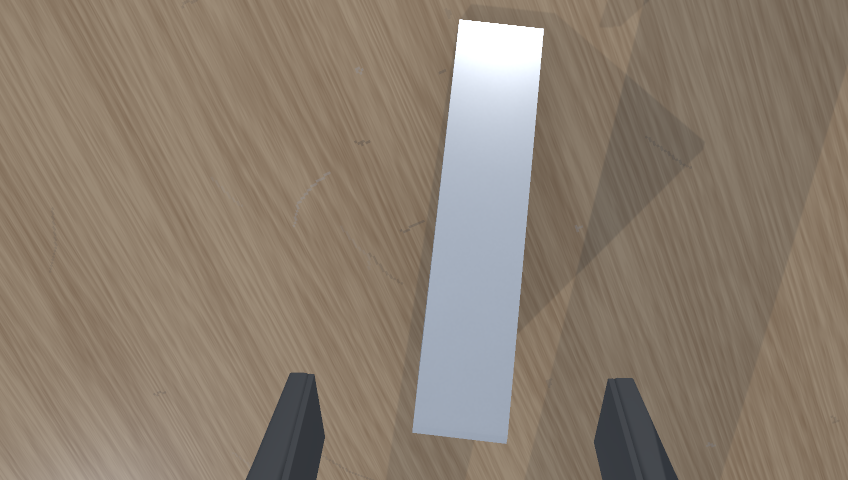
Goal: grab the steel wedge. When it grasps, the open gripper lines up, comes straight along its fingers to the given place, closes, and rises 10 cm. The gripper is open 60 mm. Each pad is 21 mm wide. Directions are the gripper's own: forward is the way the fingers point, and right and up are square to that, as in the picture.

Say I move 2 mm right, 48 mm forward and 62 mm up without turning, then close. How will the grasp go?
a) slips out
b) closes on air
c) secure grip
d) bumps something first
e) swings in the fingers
b

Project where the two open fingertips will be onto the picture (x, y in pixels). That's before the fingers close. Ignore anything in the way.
(334, 50) and (604, 49)

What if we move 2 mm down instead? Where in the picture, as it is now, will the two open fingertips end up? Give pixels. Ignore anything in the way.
(321, 411) and (598, 416)

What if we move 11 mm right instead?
(369, 406) and (651, 411)

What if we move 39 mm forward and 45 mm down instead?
(358, 402) and (553, 406)

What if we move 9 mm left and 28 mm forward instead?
(305, 318) and (542, 321)
